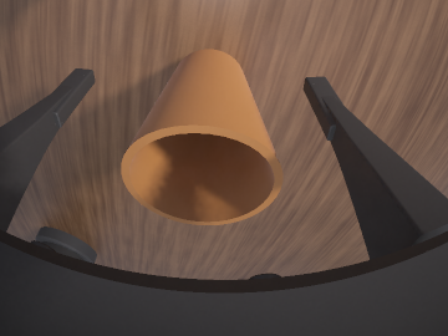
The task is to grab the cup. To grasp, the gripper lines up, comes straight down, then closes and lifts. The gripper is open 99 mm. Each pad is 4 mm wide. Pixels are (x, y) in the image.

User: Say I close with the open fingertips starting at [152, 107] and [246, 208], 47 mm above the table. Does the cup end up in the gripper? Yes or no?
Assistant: No
